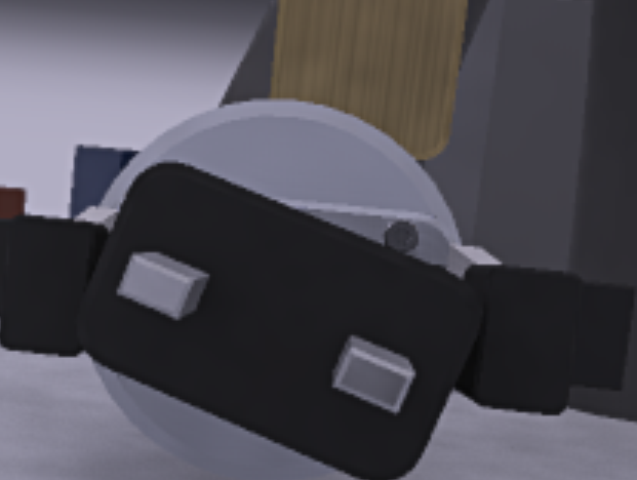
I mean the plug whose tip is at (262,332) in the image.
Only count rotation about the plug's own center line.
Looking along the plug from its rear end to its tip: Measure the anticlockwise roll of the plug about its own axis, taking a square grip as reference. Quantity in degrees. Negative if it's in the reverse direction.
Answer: +16
